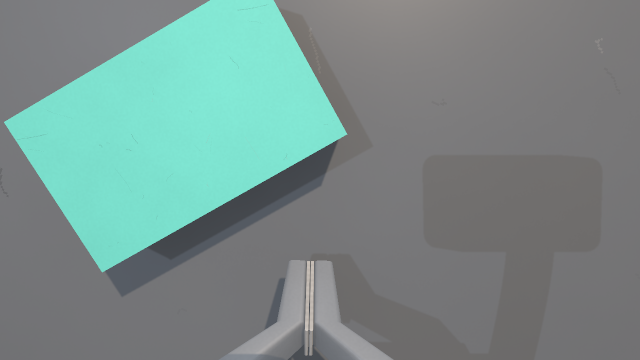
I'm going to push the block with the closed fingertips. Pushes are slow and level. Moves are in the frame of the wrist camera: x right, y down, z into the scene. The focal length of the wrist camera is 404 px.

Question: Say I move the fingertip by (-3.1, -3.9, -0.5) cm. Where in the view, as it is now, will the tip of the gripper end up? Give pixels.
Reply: (211, 153)

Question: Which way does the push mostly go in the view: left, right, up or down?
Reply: up

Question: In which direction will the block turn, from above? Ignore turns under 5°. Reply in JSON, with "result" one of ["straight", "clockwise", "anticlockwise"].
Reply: {"result": "straight"}
